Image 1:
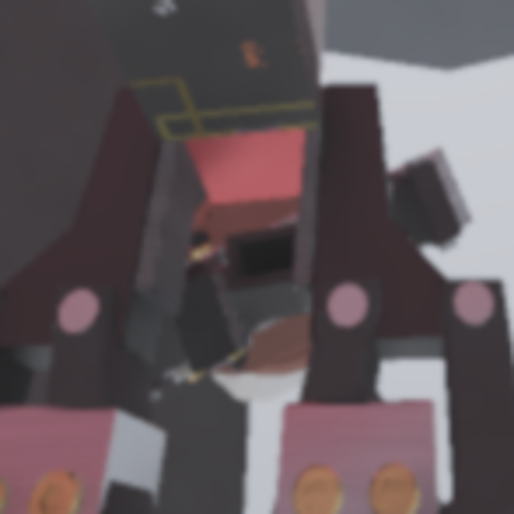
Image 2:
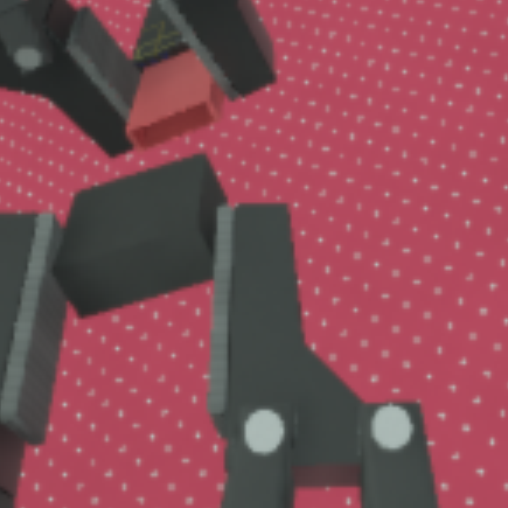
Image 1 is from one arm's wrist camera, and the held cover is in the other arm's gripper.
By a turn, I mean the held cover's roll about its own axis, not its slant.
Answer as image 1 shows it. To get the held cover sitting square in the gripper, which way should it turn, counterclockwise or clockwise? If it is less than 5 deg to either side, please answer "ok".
counterclockwise
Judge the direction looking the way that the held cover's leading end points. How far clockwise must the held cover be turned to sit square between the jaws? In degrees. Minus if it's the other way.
+17
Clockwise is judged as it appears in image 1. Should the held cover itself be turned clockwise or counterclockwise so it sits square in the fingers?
counterclockwise
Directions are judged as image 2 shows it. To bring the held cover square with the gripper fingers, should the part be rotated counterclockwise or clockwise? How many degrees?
clockwise, 17 deg
